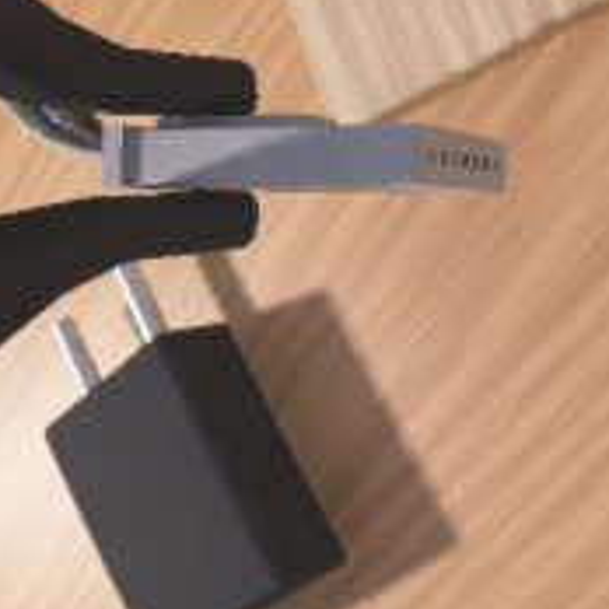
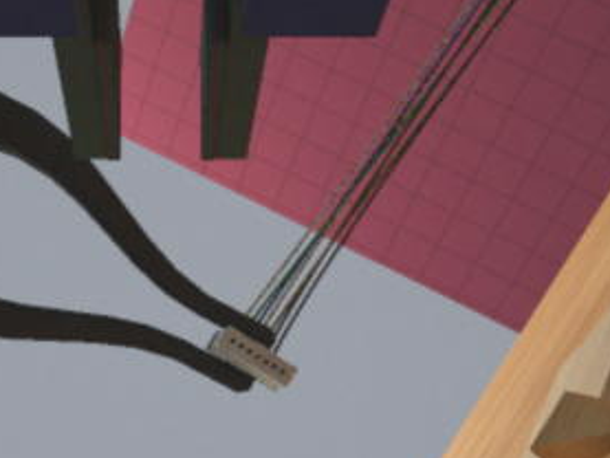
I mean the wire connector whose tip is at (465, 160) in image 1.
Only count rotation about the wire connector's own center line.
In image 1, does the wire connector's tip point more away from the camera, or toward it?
Toward
